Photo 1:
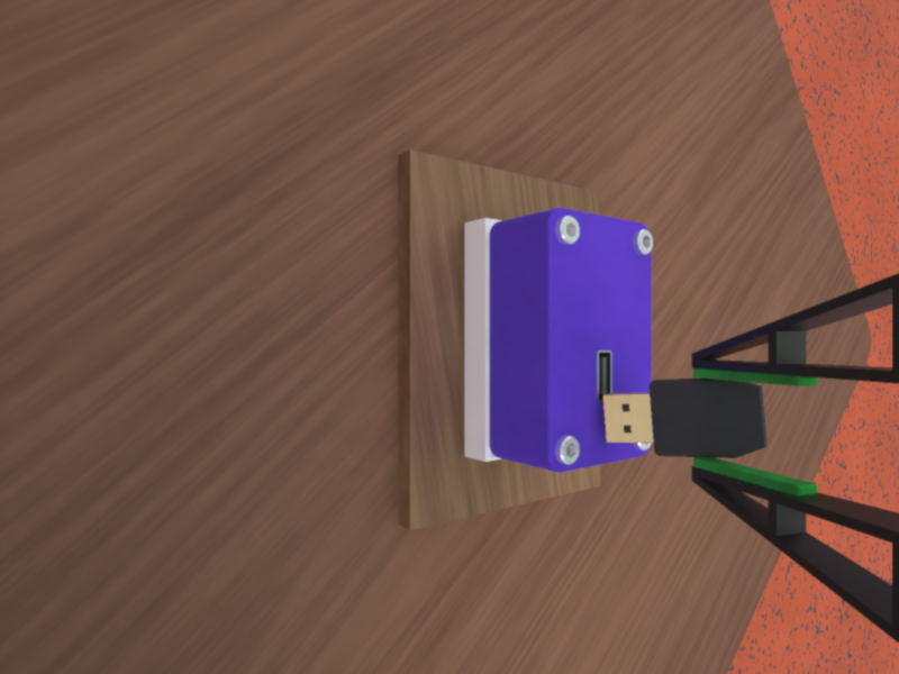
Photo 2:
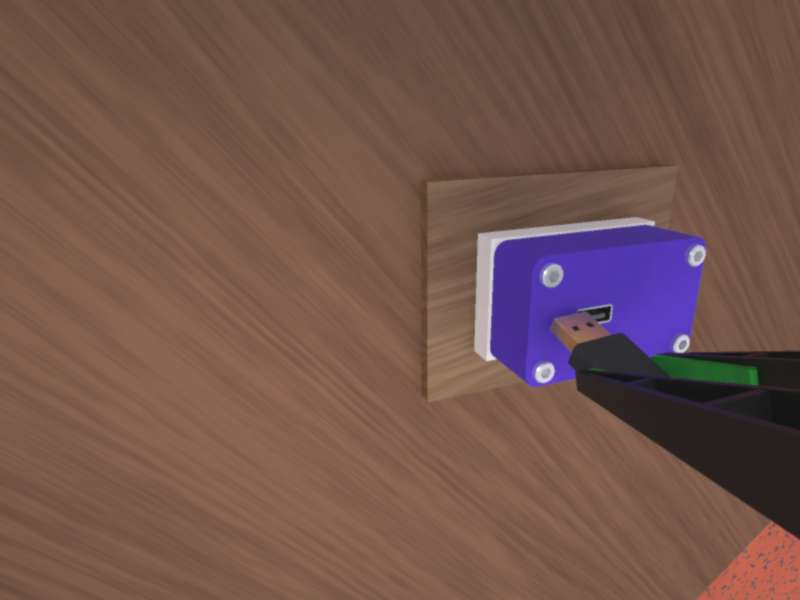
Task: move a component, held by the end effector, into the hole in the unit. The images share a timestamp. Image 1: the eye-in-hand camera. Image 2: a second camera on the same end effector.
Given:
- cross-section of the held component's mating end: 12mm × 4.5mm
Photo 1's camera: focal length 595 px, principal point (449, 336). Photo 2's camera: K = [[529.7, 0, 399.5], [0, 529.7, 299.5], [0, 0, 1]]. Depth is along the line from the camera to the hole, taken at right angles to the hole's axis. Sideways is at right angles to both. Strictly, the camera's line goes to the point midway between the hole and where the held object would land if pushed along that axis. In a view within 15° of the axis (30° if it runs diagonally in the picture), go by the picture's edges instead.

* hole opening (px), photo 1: (604, 376)
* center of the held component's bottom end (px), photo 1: (606, 417)
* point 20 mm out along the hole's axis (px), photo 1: (675, 380)
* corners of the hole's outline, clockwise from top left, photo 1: (598, 352), (610, 352), (610, 399), (598, 400)
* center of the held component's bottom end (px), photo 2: (567, 320)
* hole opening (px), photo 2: (594, 315)
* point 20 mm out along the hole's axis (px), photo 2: (644, 340)
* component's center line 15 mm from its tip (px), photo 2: (602, 354)
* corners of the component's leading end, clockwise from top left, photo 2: (553, 317), (586, 310), (581, 322), (549, 329)
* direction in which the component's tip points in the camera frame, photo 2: [-0.41, -0.60, 0.69]
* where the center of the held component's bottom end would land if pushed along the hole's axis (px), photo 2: (564, 318)
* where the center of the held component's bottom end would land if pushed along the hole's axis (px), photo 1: (602, 417)

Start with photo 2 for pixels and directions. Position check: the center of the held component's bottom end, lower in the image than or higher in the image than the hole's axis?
lower

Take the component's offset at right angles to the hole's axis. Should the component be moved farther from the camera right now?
Yes

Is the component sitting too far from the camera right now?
No

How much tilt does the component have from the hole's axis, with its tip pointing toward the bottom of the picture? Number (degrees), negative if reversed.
-14

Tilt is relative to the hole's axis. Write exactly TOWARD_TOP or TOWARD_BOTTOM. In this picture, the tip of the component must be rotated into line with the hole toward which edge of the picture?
TOWARD_BOTTOM

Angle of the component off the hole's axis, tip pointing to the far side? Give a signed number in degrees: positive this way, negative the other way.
-14

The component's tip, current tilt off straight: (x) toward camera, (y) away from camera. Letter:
x

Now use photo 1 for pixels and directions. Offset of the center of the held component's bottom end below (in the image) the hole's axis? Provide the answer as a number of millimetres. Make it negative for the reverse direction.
10

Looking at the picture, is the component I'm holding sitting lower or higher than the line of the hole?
lower
